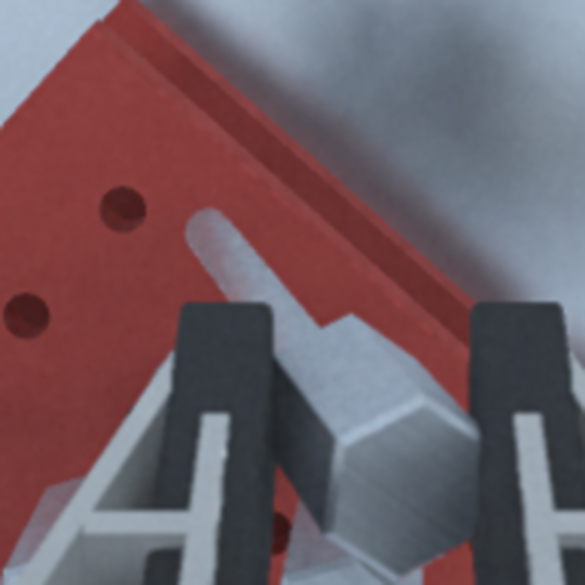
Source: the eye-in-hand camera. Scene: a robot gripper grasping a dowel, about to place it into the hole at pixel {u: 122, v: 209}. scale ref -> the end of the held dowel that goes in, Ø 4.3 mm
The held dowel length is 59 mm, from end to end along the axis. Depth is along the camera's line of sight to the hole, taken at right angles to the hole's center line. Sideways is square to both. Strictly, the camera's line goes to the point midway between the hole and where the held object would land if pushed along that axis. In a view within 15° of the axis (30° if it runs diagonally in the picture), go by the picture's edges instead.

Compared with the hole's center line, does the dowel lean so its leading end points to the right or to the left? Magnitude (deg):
left, 18 degrees
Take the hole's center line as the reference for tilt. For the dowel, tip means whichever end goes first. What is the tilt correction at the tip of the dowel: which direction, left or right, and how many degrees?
Right, 18°
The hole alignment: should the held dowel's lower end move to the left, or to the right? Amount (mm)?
left, 8.1 mm
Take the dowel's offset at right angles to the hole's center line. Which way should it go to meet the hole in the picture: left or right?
Left
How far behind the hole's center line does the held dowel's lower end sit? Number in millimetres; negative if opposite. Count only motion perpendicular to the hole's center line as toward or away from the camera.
-4.8
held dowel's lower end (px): (207, 231)
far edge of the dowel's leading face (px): (197, 251)
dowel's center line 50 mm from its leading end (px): (368, 436)
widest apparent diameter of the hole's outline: 48 px
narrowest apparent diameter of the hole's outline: 46 px
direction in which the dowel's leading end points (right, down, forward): [-0.30, -0.08, 0.95]
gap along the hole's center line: 8.2 mm
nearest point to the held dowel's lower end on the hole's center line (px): (107, 232)
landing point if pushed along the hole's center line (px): (218, 208)
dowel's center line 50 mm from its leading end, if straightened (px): (112, 434)
